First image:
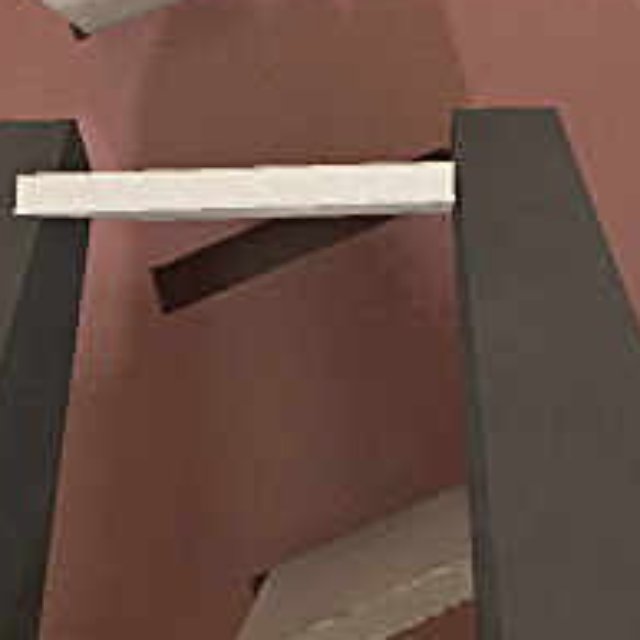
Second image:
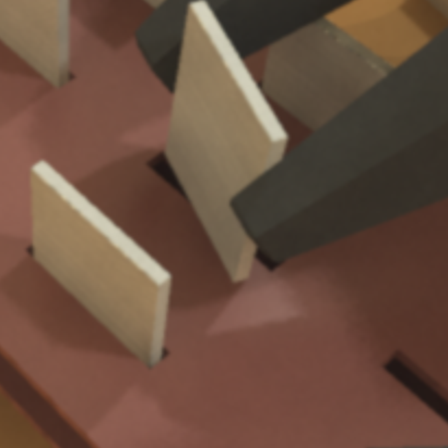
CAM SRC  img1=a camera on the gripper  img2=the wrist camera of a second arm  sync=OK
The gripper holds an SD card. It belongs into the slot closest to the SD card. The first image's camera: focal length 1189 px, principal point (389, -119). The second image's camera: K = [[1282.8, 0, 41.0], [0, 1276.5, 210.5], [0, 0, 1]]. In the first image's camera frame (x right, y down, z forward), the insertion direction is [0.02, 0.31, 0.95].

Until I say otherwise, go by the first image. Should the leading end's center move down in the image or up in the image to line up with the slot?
down

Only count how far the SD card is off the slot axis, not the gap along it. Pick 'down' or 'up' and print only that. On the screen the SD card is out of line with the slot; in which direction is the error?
up

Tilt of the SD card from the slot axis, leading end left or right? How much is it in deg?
right, 1.0°

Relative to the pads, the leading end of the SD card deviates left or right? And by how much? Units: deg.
right, 2.4°

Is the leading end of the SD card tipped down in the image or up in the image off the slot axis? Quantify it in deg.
up, 1.7°

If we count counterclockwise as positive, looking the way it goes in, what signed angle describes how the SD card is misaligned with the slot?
-20.5°

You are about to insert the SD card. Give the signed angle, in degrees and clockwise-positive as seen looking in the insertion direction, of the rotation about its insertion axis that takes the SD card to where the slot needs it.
-20.5°
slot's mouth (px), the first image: (307, 229)
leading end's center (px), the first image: (299, 203)
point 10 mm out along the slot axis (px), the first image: (295, 223)
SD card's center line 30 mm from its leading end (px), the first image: (239, 189)
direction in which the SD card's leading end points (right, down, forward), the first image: [0.04, 0.29, 0.96]
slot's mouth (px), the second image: (215, 209)
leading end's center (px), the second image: (204, 214)
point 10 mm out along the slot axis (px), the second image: (222, 167)
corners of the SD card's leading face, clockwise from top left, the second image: (164, 154), (177, 150), (247, 279), (233, 283)
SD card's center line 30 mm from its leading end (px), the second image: (234, 77)
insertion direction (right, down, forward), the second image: [0.02, 0.58, 0.81]
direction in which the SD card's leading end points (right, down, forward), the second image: [-0.02, 0.58, 0.82]
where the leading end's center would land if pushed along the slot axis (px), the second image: (204, 216)
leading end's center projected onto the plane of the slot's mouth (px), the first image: (300, 203)
